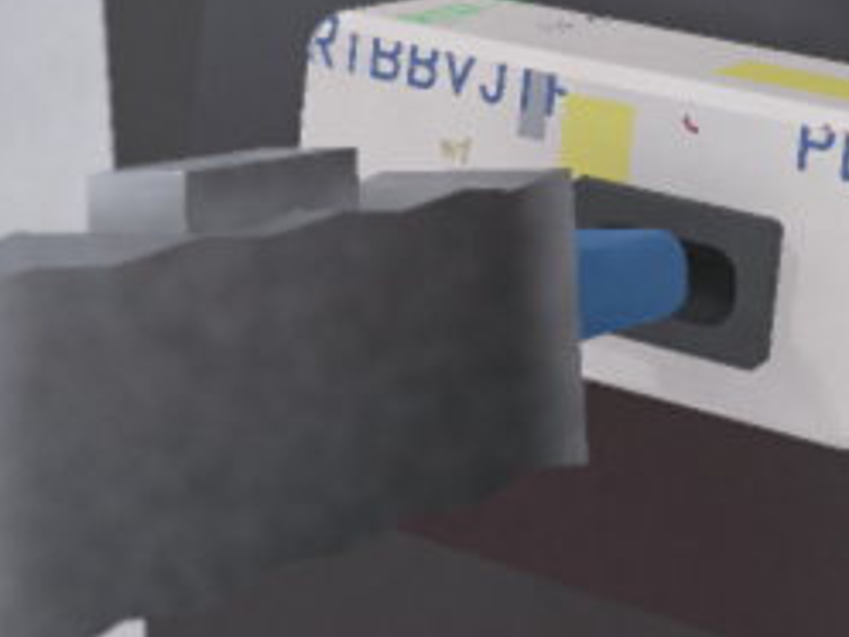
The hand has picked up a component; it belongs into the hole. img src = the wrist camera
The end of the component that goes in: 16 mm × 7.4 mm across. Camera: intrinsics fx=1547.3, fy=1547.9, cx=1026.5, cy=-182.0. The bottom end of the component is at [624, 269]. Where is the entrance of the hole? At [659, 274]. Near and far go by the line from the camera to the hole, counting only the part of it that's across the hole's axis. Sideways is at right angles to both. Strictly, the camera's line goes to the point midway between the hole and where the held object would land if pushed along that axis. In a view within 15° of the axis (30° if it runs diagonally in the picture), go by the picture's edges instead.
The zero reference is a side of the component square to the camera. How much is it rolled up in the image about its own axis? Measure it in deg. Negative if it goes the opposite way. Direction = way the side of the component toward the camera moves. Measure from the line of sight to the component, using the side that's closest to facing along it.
-11

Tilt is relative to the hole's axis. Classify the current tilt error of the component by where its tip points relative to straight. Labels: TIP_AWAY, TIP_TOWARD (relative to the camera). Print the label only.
TIP_TOWARD

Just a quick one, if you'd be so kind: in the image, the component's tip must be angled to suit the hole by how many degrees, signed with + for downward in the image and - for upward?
-9°

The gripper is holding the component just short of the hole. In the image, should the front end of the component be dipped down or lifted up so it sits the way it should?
up

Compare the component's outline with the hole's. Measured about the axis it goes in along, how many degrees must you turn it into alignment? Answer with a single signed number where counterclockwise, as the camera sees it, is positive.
-14 degrees

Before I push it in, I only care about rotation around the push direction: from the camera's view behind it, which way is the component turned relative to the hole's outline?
Counterclockwise
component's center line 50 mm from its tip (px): [13, 431]
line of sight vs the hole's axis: 35°
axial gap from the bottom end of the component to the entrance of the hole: 0.61 cm
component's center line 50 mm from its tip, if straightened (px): [144, 511]
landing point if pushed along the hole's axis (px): [662, 251]
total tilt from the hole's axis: 15°
